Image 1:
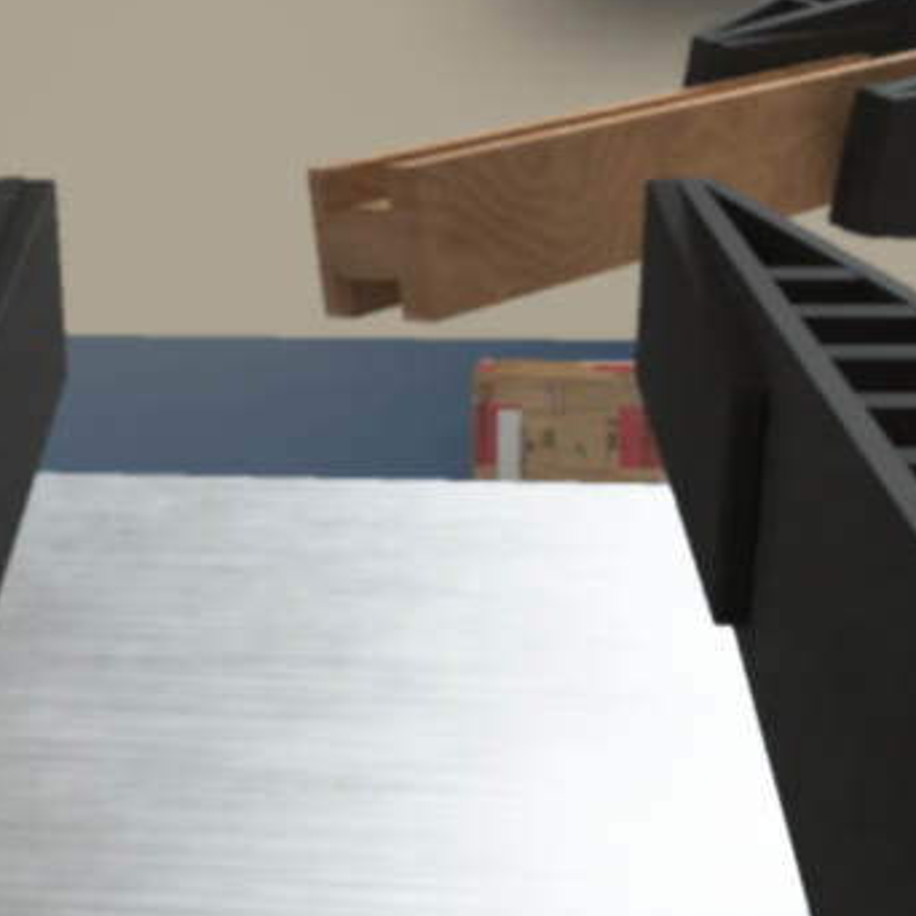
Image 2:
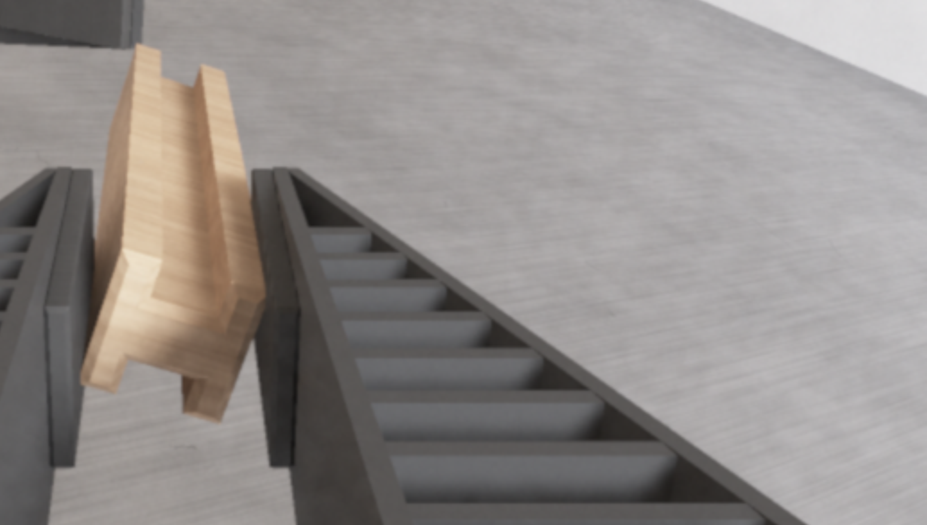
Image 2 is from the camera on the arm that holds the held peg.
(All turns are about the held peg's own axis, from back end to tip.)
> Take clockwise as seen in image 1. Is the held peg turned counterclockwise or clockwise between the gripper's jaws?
counterclockwise

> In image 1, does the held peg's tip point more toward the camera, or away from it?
toward

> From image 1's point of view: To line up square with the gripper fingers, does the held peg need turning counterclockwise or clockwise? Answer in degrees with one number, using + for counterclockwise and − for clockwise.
-18

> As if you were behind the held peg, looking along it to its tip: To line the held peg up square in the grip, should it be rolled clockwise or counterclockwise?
counterclockwise
